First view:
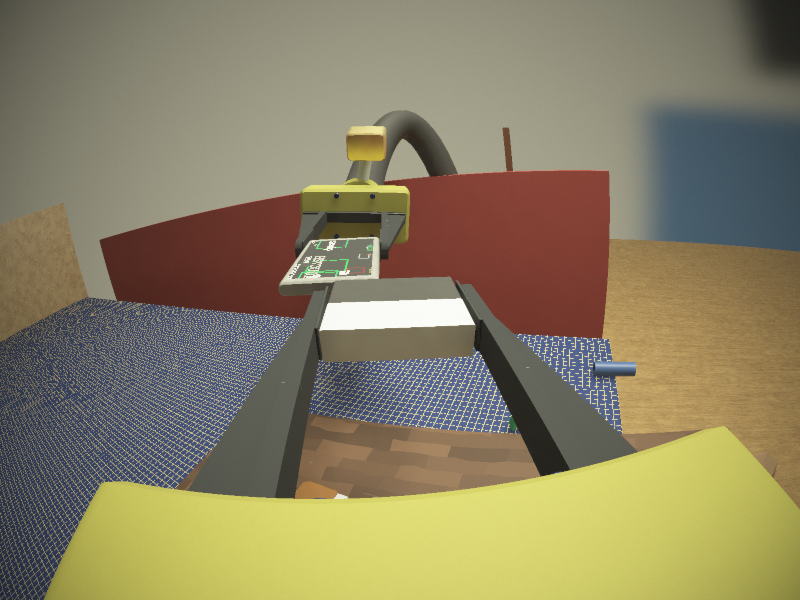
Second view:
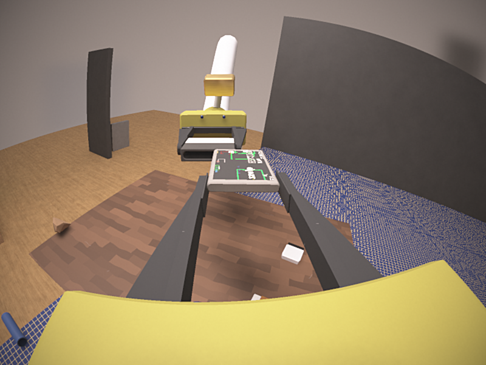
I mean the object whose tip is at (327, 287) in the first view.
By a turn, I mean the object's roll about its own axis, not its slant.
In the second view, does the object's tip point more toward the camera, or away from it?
away

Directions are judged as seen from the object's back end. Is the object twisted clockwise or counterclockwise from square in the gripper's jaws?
clockwise

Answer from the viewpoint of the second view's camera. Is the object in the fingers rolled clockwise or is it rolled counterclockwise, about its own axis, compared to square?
clockwise
